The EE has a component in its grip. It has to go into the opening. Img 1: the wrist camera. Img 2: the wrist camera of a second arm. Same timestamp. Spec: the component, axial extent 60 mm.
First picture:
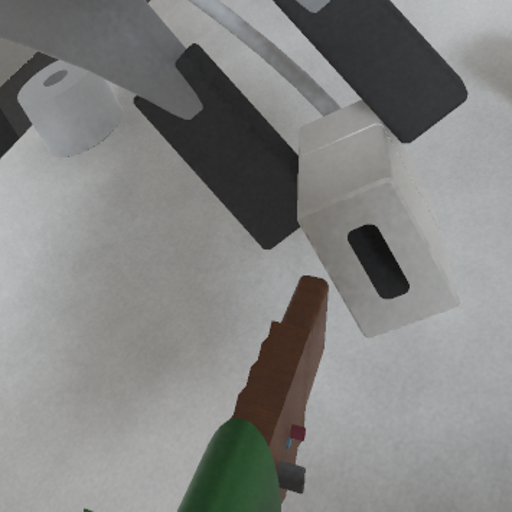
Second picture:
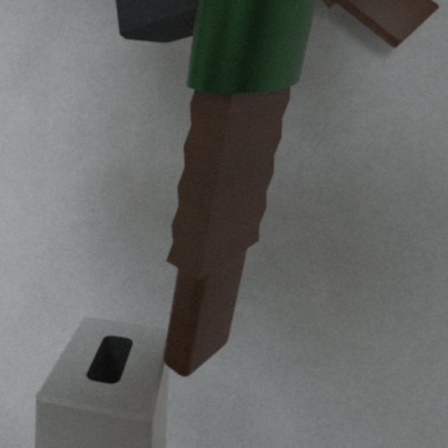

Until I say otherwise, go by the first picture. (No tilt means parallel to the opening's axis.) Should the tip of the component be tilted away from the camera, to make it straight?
No
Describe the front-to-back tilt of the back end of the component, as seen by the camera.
Leaning toward the camera
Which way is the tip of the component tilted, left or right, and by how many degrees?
Right, 10 degrees
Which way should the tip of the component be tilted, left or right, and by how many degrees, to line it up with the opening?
Left, 10 degrees
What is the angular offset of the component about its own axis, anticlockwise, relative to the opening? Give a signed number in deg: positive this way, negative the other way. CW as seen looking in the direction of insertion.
-31
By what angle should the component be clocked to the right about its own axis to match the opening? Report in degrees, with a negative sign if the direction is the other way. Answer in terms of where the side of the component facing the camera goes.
-31
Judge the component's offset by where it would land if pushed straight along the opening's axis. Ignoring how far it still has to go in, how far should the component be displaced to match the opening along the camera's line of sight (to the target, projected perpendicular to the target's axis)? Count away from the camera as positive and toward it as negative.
-5.6 mm
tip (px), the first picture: (312, 312)
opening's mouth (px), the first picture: (378, 262)
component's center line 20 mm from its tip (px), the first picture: (271, 424)
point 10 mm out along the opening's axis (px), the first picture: (386, 320)
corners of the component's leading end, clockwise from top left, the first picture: (300, 273), (329, 279), (323, 351), (296, 344)
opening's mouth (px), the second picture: (111, 357)
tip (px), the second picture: (196, 351)
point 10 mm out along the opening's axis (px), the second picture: (113, 272)
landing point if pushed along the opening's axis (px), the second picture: (195, 361)
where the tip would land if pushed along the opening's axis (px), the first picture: (312, 306)
